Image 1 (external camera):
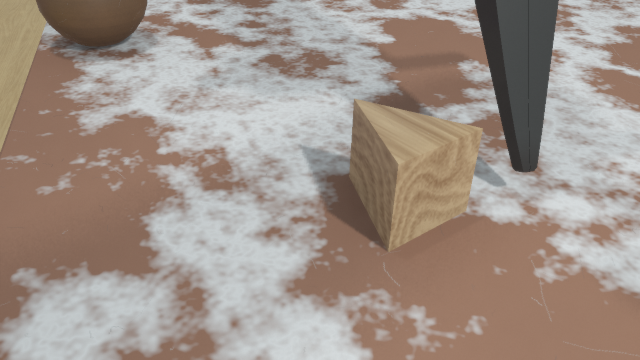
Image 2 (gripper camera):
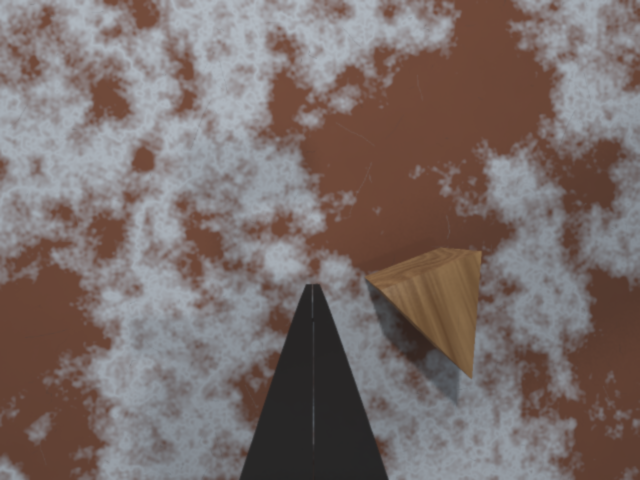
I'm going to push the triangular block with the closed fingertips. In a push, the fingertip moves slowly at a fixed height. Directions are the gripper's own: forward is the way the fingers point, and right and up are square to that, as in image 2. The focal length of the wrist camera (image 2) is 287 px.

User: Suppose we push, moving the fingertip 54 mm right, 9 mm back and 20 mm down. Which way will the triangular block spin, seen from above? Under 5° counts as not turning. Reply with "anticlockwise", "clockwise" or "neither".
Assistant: anticlockwise

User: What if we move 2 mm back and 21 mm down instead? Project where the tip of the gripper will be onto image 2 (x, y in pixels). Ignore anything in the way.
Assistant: (313, 326)
